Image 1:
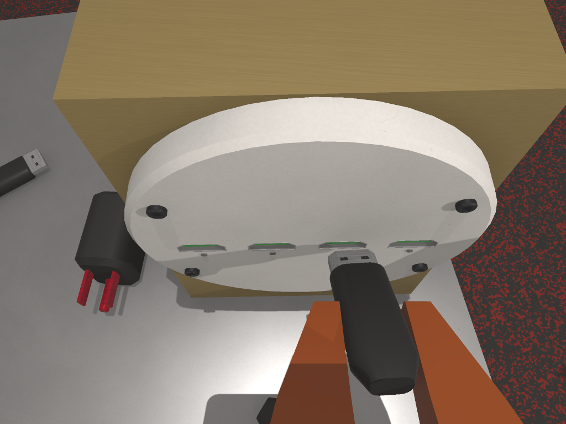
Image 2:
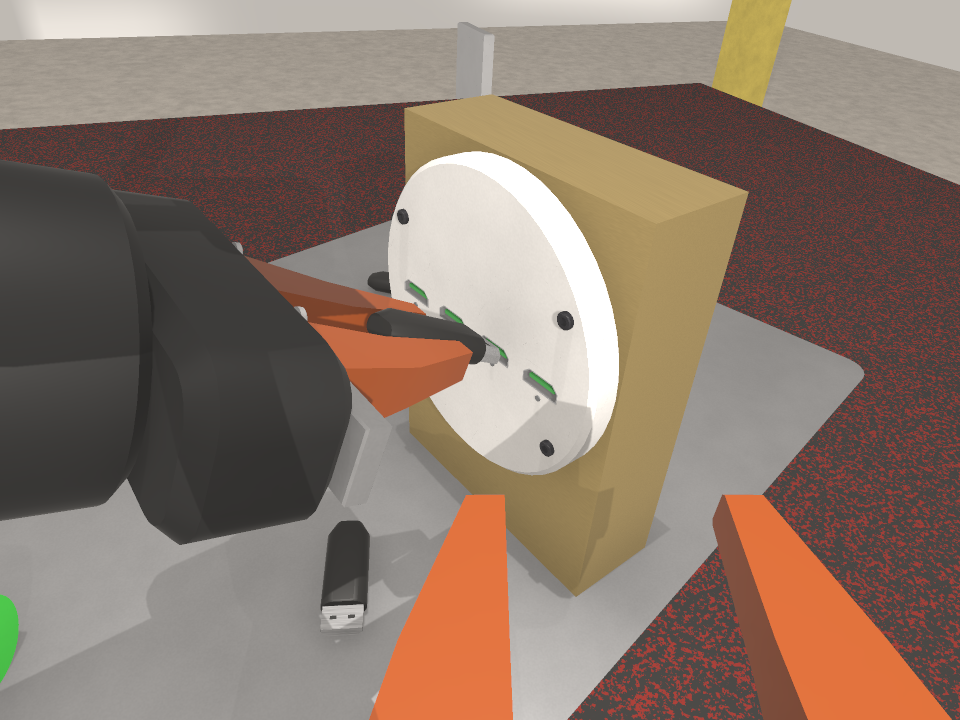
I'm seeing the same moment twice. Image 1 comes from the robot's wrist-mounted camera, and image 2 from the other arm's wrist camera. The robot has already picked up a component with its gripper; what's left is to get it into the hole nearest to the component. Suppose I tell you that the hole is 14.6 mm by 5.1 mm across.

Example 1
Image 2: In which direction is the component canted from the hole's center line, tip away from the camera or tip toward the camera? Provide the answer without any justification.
away
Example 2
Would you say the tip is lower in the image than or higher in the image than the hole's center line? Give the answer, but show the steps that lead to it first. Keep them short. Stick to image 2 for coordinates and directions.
Tip at (485, 347), hole at (493, 349)
Gap along the axis ≈ 5.0 mm
Pushed straight in, it lands at (497, 342)
Its miss has a component of 5.3 px up in the image
Scale that way ≈ 3.1 px/mm
Offset = 5.3 / 3.1 = 1.7 mm
Answer: higher
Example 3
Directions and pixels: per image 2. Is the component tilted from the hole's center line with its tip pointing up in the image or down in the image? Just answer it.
down
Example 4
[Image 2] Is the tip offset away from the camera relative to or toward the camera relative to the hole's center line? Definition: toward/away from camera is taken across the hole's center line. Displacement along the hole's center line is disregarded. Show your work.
Image 2: tip at (485, 347), hole at (493, 349)
Image 1: tip at (351, 255), hole at (342, 245)
Let g be the gap along the axis, d the offset away from image 2's camera, and s the offset downward in image 2
s ≈ -1.7 mm
In image 2 it looks 2.0 mm out along the axis: 0.84 g + 0.55 d = 2.0
In image 1 it looks 2.3 mm across the axis (right is positive): -0.82 d + 0.57 s = 2.3
Solving: g = 5.0 mm, d = -4.0 mm
Answer: toward
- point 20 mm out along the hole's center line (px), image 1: (347, 307)
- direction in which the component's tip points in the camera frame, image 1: [-0.06, -0.54, 0.84]
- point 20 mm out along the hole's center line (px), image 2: (443, 370)
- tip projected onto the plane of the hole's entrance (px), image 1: (349, 240)
